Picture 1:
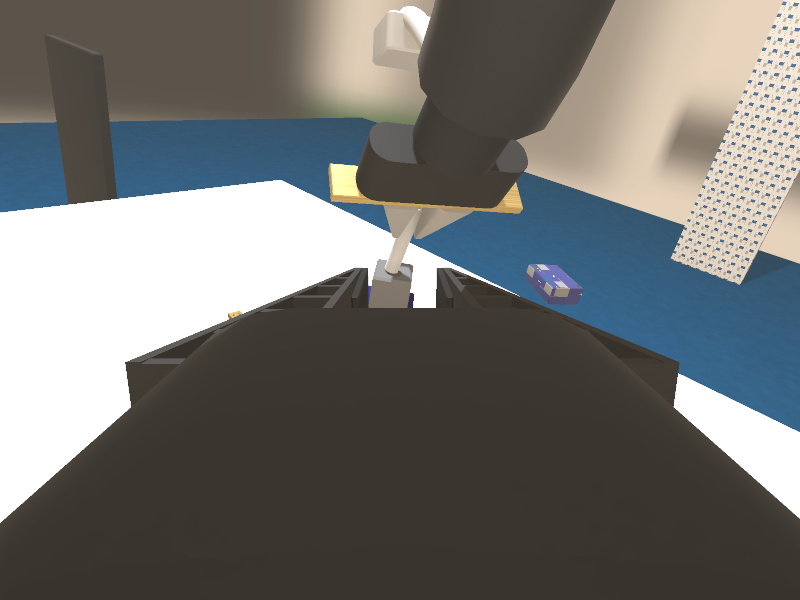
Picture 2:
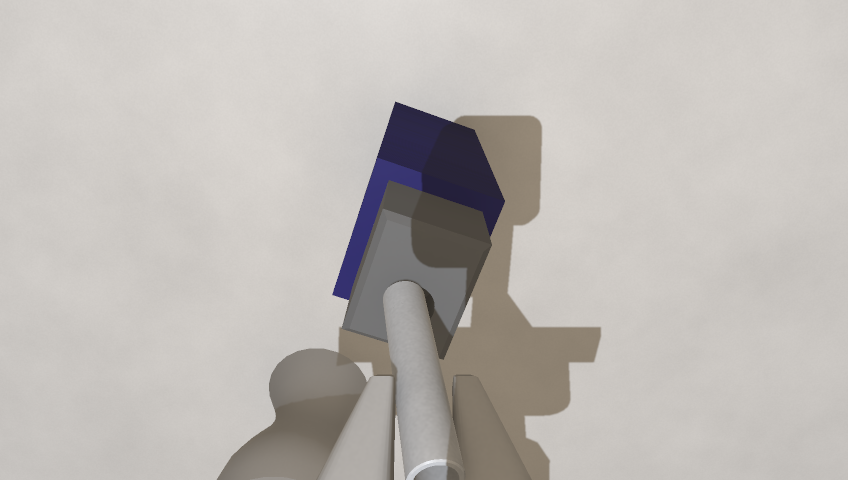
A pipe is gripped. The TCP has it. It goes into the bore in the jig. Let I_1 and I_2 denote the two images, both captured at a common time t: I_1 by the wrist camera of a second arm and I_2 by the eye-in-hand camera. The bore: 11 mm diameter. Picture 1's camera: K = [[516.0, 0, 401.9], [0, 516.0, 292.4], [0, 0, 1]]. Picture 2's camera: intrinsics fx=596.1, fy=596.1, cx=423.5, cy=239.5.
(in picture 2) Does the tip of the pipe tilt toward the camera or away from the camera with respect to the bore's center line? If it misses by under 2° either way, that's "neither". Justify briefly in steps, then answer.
Tip at (403, 298)
30 mm back along its center line: (420, 393)
If it were straight, that would be at (398, 373)
The difference has a component of 21.1 px away from the camera
At about 4.68 px/mm, that's 21.1 / 4.68 = 4.5 mm
Its back end leans asin(4.5 / 30) = 9° that way, so its tip points toward the camera
=> toward

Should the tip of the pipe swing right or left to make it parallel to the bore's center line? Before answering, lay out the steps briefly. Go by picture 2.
Tip at (403, 298)
30 mm back along its center line: (420, 393)
If it were straight, that would be at (398, 373)
The difference has a component of 23.4 px right
At about 5.53 px/mm, that's 23.4 / 5.53 = 4.2 mm
Its back end leans asin(4.2 / 30) = 8° that way, so its tip points left
=> right

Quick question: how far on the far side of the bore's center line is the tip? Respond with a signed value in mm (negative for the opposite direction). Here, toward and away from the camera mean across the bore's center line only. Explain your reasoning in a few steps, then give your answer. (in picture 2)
Picture 2: tip at (403, 298), bore at (410, 306)
Picture 1: tip at (391, 269), bore at (394, 272)
Let g be the gap along the axis, d the offset away from picture 2's camera, and s the offset to the right in picture 2
s ≈ -1.7 mm
In picture 2 it looks -1.8 mm out along the axis: 0.46 g + 0.89 d + 0.01 s = -1.8
In picture 1 it looks 1.9 mm out along the axis: 0.9 g - 0.41 d + 0.11 s = 1.9
Solving: g = 1.1 mm, d = -2.6 mm
=> -2.6

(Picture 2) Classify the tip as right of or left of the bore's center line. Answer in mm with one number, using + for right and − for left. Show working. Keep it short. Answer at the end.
Tip at (403, 298), bore at (410, 306)
Gap along the axis ≈ 1.1 mm
Pushed straight in, it lands at (403, 296)
Its miss has a component of 7.6 px left
Scale that way ≈ 4.38 px/mm
Offset = 7.6 / 4.38 = 1.7 mm
=> -1.7
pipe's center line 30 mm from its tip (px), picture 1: (405, 231)
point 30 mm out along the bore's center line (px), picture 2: (407, 382)
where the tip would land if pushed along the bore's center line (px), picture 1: (391, 270)
